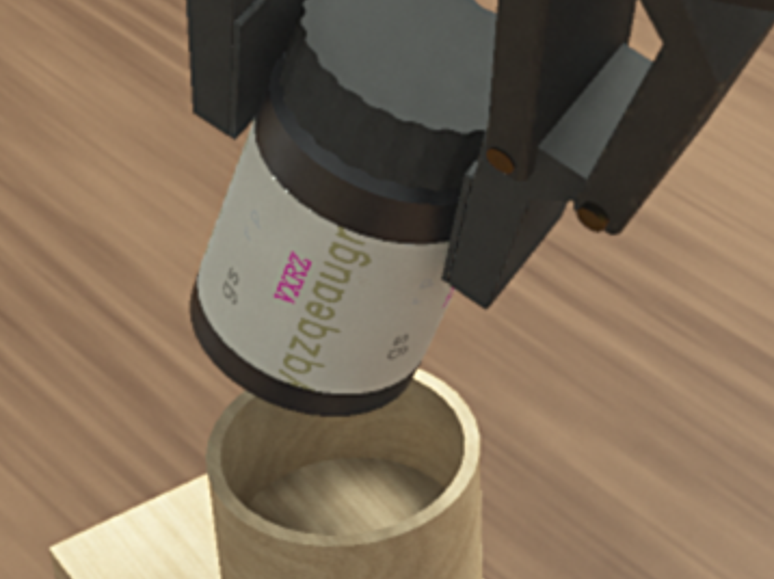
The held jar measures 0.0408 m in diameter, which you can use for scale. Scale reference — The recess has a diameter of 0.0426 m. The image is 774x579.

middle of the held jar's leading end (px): [302, 335]
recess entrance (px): [343, 446]
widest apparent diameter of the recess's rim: 245 px
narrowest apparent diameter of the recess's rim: 167 px
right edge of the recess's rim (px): [464, 435]
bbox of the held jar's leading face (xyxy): [198, 260, 403, 415]
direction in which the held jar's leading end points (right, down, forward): [-0.36, 0.72, 0.59]
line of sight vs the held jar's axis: 47°
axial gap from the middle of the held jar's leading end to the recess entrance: 18.2 mm
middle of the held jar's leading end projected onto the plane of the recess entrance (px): [309, 413]
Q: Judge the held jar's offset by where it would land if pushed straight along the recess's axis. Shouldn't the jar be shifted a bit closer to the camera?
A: Yes
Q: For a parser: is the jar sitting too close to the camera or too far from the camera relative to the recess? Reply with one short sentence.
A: It is too far from the camera.
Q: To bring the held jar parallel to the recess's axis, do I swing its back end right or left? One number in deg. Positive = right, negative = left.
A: -20
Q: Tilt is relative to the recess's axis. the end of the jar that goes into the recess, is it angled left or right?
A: left
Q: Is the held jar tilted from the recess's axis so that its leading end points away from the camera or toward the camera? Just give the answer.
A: away
